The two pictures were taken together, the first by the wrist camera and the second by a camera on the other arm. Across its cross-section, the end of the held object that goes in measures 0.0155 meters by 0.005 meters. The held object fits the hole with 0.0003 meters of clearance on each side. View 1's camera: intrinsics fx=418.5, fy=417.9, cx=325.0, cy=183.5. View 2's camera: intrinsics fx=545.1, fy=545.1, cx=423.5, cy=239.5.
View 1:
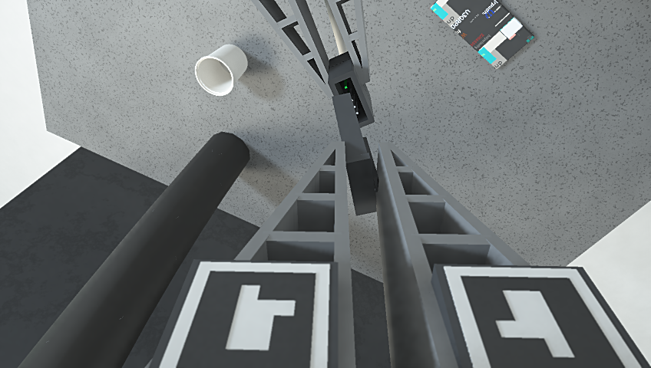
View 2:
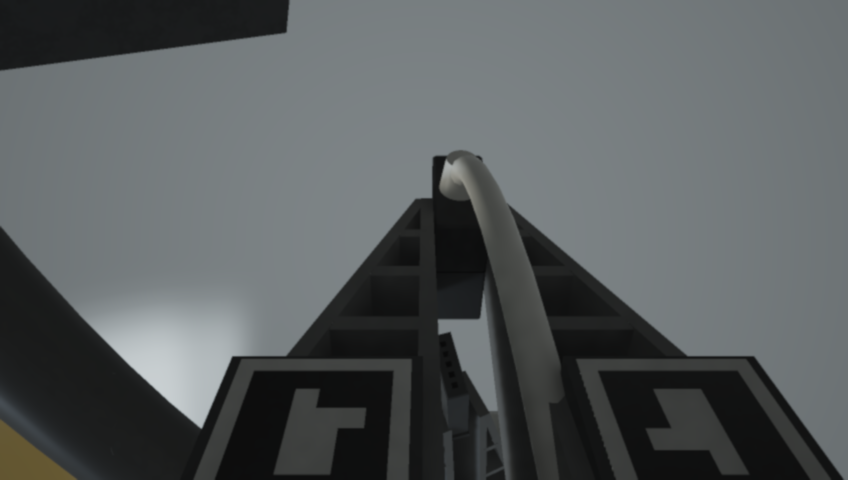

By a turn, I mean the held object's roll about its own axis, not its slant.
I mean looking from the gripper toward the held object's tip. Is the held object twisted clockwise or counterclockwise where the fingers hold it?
counterclockwise
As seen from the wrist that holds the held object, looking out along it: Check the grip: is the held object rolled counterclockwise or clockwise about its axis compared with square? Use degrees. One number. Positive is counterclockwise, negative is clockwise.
11
